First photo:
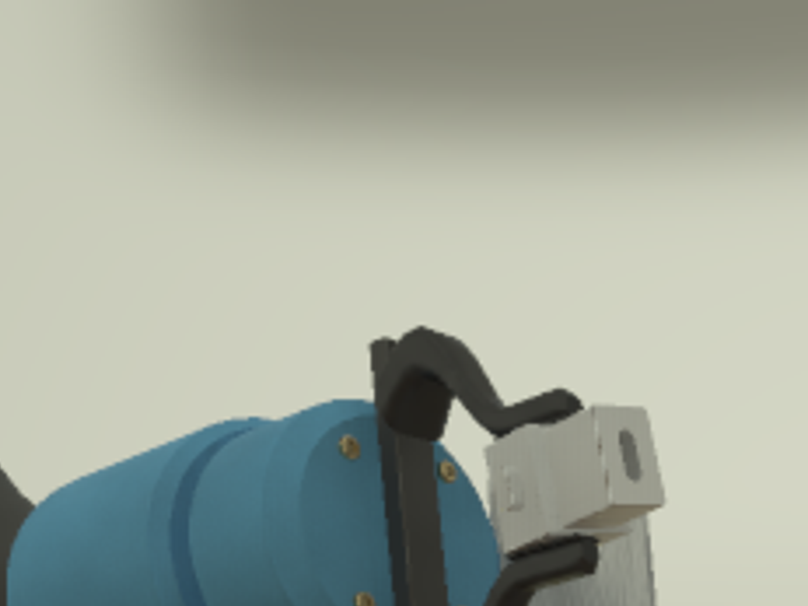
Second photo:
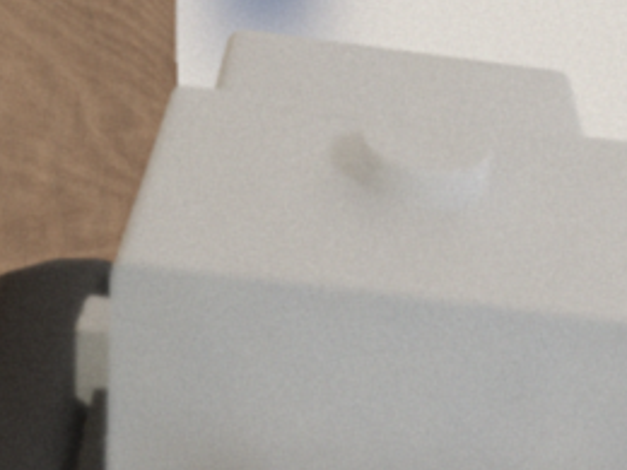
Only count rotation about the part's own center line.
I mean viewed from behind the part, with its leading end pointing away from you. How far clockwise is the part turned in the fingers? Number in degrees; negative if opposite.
7
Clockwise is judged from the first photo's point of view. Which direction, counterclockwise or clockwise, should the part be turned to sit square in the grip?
clockwise
